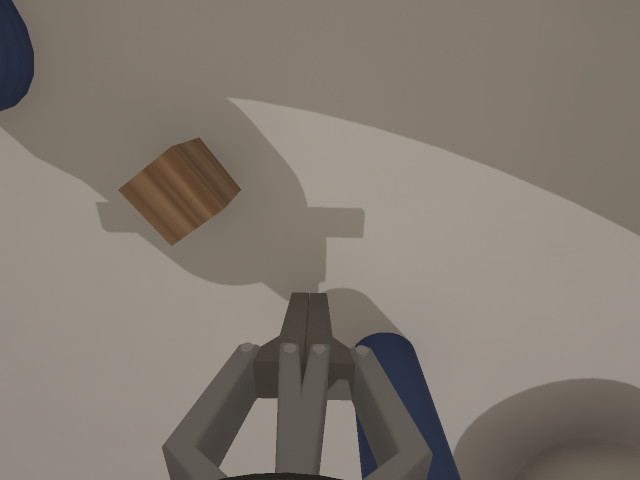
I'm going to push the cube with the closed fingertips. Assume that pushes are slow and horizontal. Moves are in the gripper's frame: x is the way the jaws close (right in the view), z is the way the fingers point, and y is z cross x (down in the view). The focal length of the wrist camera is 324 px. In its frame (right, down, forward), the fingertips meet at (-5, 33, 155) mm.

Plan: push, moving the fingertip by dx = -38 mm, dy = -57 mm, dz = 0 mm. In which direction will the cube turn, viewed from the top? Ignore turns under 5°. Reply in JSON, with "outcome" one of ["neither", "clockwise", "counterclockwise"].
{"outcome": "counterclockwise"}
